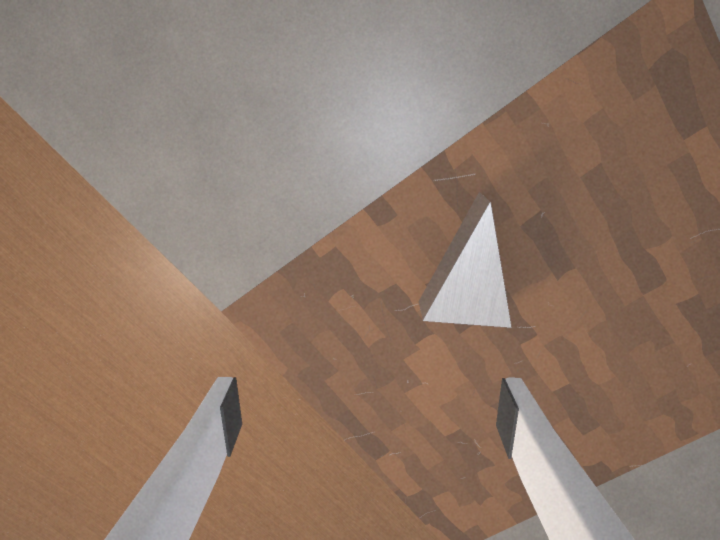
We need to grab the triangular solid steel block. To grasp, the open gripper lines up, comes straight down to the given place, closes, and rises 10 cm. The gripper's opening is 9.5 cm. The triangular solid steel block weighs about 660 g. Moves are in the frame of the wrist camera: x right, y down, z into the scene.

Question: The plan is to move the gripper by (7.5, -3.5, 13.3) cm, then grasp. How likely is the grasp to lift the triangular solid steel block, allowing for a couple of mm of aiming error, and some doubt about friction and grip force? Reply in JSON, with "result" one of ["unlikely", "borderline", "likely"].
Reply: {"result": "unlikely"}

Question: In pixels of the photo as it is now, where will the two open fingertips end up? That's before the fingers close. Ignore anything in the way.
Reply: (406, 290) and (551, 290)

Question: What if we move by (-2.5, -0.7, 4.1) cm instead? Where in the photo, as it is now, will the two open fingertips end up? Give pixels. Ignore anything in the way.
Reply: (208, 359) and (415, 359)

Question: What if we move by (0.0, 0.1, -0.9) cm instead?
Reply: (232, 410) and (506, 411)

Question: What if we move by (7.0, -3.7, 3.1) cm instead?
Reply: (418, 295) and (637, 295)

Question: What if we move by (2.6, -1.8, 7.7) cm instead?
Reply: (326, 326) and (504, 326)

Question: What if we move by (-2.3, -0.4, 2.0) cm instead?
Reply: (196, 376) and (426, 377)

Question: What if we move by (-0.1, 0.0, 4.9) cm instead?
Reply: (265, 371) and (465, 371)
